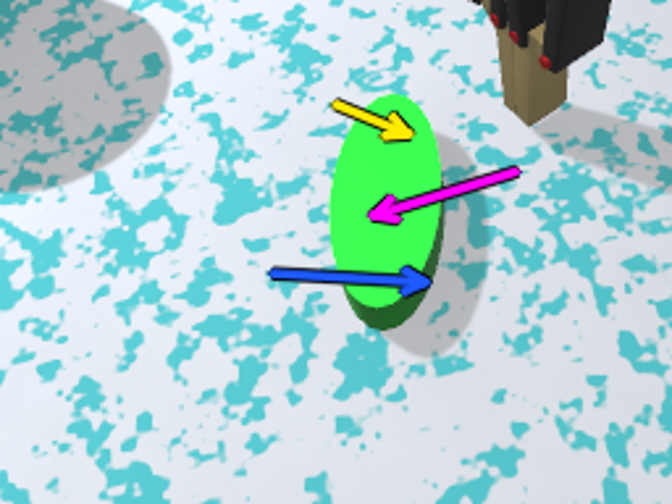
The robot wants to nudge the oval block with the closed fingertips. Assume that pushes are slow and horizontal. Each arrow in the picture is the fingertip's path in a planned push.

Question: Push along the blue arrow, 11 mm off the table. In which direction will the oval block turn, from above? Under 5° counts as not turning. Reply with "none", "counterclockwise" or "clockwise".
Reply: counterclockwise
